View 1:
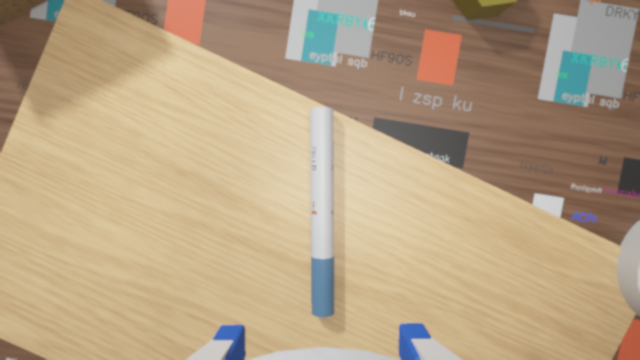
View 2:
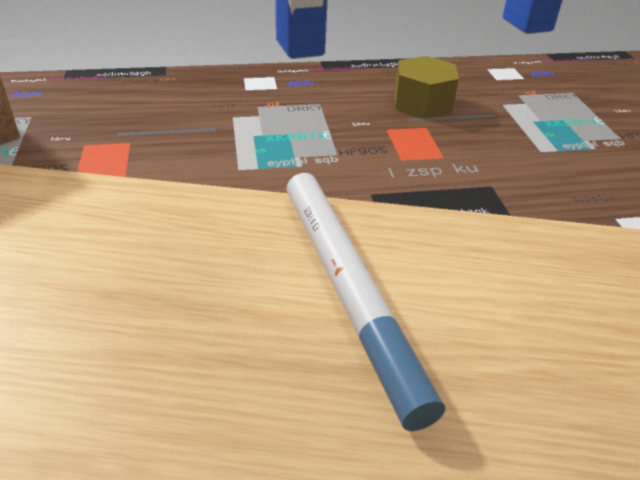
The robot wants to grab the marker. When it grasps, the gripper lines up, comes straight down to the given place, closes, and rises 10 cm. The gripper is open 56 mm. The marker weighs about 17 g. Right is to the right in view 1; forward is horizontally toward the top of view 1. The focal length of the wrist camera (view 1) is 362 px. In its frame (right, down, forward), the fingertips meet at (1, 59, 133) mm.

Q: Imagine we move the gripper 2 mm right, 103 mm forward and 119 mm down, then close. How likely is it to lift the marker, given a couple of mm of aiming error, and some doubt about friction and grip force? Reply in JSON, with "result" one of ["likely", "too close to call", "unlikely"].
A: {"result": "likely"}

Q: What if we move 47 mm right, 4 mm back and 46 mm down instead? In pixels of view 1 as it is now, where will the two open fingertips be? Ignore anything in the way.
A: (361, 302) and (474, 301)

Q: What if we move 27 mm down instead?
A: (258, 311) and (385, 309)

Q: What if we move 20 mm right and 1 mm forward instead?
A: (301, 337) and (454, 336)
